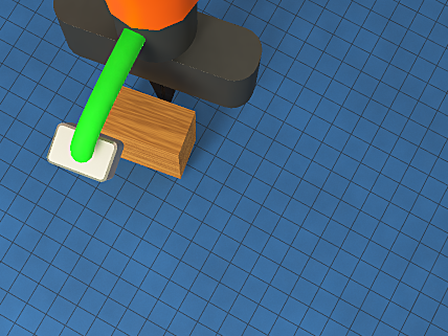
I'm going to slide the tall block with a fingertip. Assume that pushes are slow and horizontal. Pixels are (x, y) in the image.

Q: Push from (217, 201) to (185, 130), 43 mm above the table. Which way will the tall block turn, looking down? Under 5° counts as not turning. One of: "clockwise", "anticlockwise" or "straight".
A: anticlockwise
